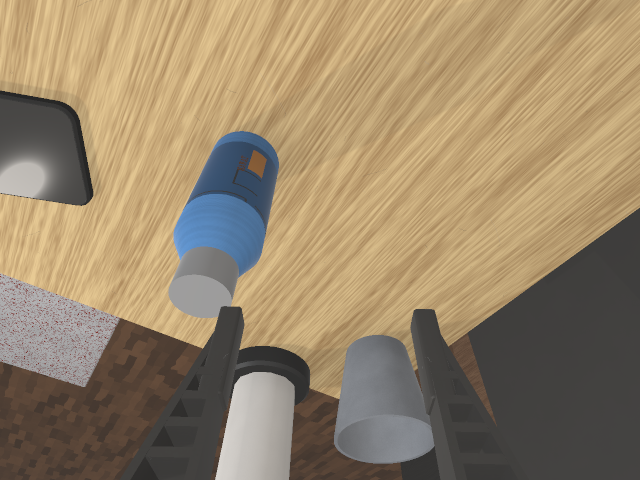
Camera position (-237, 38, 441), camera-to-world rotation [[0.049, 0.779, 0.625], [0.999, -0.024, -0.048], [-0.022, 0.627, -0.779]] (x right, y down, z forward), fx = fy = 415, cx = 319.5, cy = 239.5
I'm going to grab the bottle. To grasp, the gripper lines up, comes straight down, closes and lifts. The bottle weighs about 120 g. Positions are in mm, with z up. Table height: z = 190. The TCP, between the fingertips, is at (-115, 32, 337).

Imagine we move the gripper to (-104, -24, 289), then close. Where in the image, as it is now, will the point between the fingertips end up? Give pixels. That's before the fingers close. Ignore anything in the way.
(213, 260)

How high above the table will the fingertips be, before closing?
99 mm

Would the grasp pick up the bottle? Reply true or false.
true
